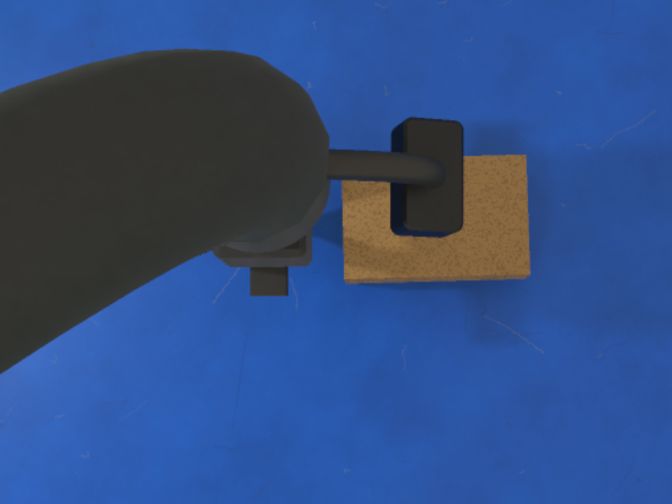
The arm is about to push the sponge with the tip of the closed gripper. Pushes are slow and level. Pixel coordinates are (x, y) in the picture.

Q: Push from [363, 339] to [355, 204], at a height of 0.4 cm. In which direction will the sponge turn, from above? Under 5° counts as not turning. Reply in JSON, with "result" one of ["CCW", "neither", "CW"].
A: {"result": "CW"}
